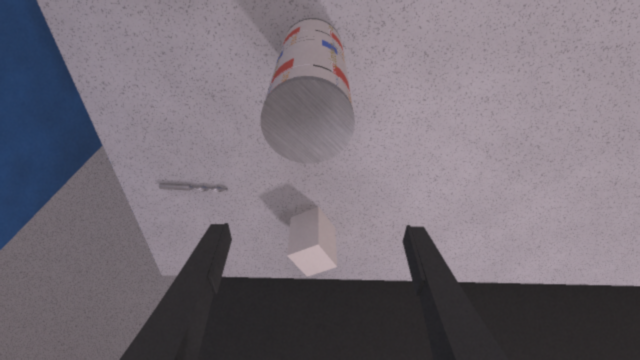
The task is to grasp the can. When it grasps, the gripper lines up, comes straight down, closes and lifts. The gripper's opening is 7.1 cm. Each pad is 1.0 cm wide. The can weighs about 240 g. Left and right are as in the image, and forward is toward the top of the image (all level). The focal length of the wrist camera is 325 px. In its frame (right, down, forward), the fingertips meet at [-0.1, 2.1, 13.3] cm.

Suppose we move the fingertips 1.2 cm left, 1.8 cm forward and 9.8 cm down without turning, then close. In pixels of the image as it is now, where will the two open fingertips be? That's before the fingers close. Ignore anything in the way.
[241, 90] and [357, 92]

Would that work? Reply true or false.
true

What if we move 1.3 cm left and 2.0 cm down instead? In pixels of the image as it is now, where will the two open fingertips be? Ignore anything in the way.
[211, 198] and [366, 200]

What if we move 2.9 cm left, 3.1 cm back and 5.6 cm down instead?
[211, 196] and [328, 198]
